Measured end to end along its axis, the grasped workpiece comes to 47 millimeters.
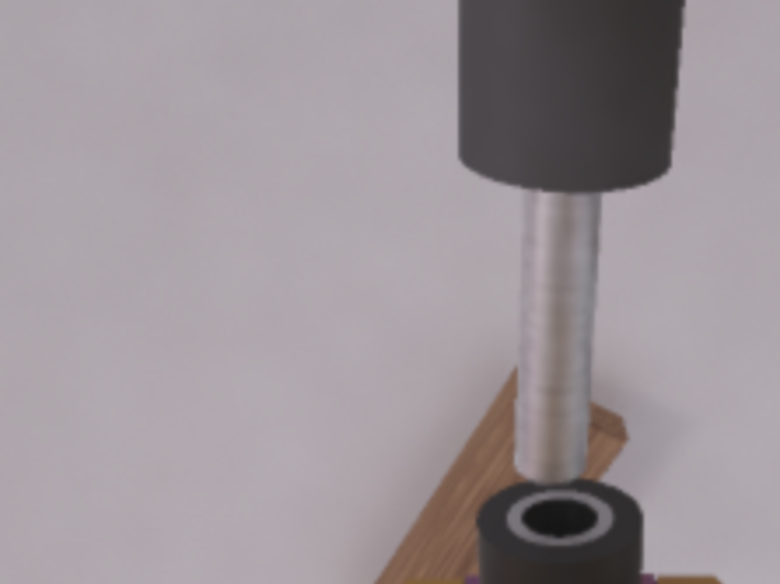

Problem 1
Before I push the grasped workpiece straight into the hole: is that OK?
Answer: Not yet. Tilt the grasped workpiece's back end 3° left, pivoting on its tip. Move the grasped workpiece 1 mm right and 1 mm to the near side. Then guide it straight in.

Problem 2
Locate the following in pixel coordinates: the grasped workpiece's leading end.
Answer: [549, 474]

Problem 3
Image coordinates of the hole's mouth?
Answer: [560, 518]

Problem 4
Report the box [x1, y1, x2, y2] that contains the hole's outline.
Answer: [521, 498, 598, 538]

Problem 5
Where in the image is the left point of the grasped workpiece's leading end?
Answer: [525, 473]

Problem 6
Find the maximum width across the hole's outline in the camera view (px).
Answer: 77 px

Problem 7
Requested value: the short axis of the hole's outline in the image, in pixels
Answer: 40 px

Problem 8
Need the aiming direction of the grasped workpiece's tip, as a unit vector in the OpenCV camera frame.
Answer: [-0.05, 0.81, 0.58]

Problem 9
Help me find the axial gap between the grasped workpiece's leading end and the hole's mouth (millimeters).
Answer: 2 mm

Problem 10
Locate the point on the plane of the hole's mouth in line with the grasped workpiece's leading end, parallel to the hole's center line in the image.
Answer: [550, 511]
